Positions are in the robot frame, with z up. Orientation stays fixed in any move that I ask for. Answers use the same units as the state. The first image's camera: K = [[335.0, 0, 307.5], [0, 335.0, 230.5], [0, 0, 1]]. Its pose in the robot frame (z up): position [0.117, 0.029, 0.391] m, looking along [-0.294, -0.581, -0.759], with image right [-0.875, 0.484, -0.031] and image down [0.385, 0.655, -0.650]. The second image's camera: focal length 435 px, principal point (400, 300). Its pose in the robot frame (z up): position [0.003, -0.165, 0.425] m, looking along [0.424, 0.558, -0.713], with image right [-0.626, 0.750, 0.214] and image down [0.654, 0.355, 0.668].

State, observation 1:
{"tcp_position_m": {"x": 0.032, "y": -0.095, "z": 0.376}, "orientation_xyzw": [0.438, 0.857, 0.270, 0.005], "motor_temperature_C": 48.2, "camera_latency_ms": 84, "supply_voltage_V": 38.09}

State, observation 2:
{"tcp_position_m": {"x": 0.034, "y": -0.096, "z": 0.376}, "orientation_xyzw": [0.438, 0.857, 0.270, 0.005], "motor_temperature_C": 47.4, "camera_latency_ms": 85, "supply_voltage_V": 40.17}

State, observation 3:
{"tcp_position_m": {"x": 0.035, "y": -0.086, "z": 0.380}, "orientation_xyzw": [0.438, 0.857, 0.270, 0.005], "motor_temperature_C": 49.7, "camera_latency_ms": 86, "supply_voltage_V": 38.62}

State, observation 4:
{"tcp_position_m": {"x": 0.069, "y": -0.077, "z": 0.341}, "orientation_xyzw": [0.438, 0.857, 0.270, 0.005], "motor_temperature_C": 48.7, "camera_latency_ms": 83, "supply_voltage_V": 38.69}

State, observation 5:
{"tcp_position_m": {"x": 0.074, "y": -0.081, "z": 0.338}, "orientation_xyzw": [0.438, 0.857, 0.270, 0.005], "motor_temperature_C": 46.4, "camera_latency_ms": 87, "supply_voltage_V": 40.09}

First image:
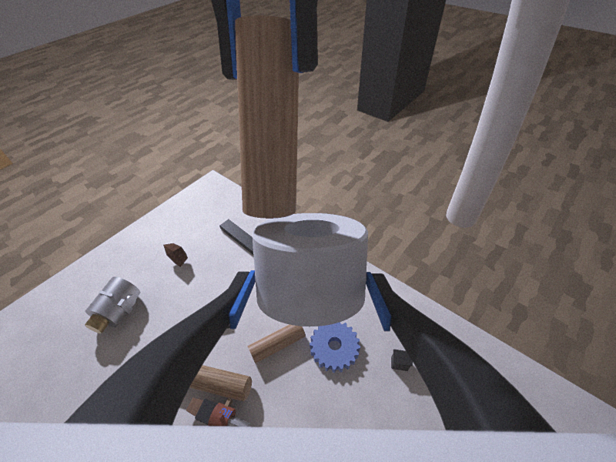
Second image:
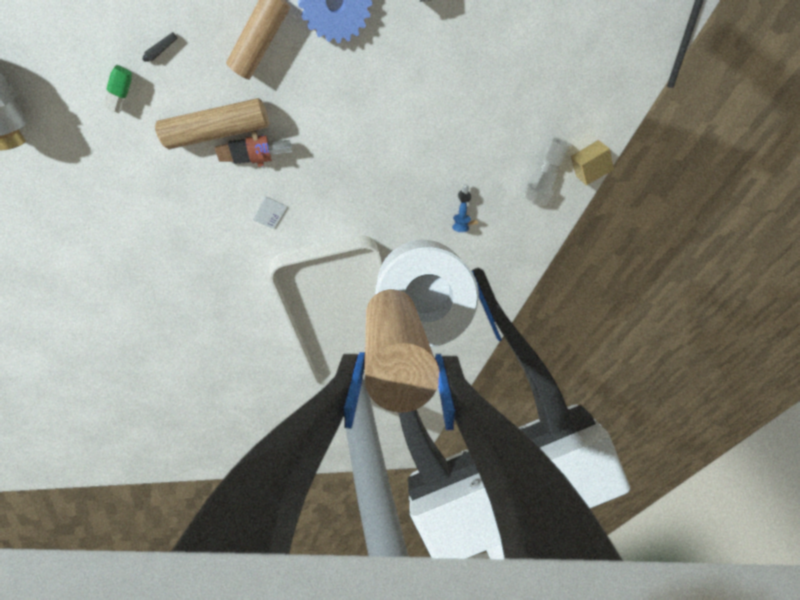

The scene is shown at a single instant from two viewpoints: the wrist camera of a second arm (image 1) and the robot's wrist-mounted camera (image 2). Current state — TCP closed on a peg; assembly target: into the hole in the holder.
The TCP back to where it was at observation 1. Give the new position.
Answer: {"x": 0.032, "y": -0.095, "z": 0.376}

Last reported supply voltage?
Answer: 40.09 V

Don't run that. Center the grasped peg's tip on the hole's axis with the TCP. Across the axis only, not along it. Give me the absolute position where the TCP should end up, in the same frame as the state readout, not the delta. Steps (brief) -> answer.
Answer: Now at {"x": 0.074, "y": -0.081, "z": 0.338}
Move by {"x": -0.014, "y": 0.010, "z": 0.001}
x: 0.074 - 0.014 = 0.060
y: -0.081 + 0.010 = -0.071
z: 0.338 + 0.001 = 0.339
Answer: {"x": 0.060, "y": -0.071, "z": 0.339}
